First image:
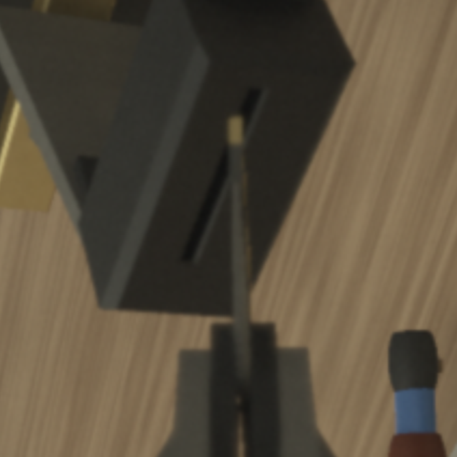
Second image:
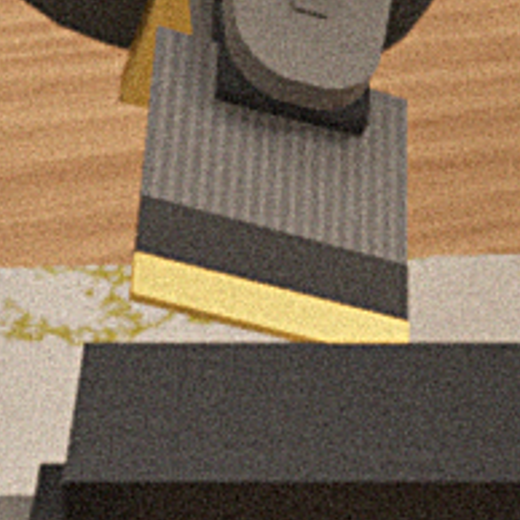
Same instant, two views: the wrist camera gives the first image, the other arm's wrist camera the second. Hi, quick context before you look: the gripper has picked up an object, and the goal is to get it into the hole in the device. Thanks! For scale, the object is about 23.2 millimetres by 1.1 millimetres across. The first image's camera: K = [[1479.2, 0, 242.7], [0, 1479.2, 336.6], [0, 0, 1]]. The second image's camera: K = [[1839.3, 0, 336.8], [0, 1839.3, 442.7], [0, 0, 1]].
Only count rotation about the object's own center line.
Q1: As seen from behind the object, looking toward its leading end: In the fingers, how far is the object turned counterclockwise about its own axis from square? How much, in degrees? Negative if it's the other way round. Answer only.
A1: 2.0
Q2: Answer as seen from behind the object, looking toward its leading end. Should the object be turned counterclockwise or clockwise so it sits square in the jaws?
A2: Clockwise
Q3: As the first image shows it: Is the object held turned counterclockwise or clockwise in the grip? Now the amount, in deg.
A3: Counterclockwise, 2.0°
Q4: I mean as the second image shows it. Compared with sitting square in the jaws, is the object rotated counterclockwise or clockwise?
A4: Clockwise
